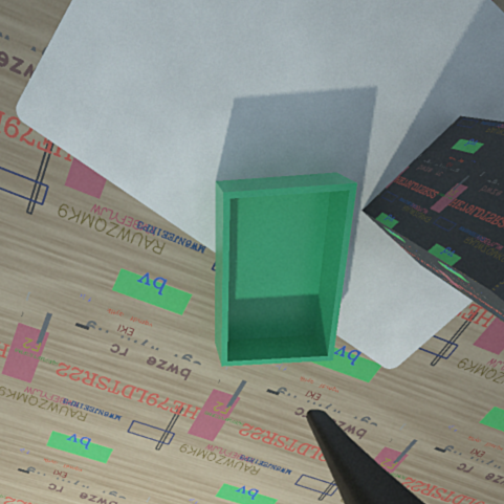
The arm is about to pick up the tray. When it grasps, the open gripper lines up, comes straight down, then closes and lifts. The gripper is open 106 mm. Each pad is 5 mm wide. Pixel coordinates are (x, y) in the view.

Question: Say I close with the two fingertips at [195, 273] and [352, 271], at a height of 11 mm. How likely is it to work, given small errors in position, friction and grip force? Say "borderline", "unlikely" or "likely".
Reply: likely
